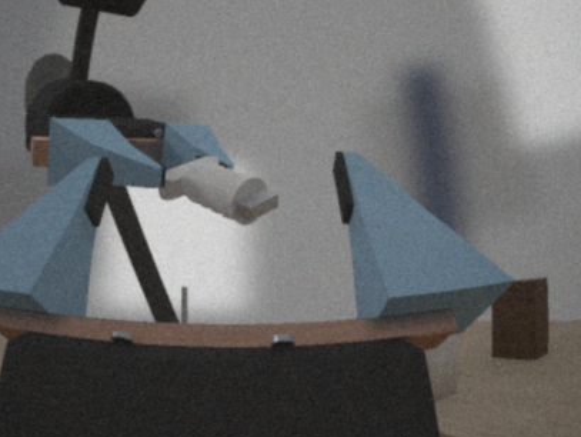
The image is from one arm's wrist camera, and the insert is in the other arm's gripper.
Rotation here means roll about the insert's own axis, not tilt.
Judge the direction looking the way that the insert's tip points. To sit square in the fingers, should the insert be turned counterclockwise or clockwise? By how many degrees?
16° counterclockwise

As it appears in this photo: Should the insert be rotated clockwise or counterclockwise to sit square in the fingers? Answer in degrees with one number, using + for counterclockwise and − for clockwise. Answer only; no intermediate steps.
-16
